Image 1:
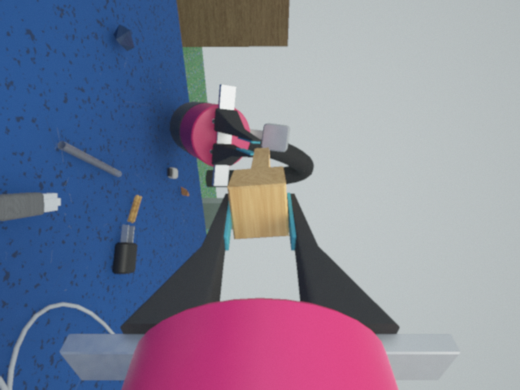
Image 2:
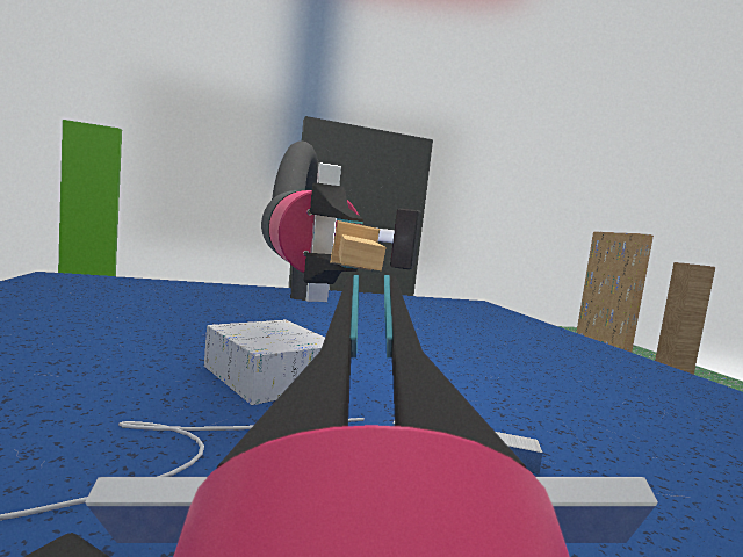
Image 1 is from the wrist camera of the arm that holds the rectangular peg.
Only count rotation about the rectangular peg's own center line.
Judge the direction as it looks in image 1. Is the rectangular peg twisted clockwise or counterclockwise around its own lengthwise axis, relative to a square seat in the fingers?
Counterclockwise
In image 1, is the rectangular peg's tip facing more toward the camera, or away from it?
Away
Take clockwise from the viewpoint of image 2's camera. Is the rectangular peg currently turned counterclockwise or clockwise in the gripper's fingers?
Clockwise
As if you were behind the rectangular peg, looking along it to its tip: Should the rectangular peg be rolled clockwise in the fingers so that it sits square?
Yes
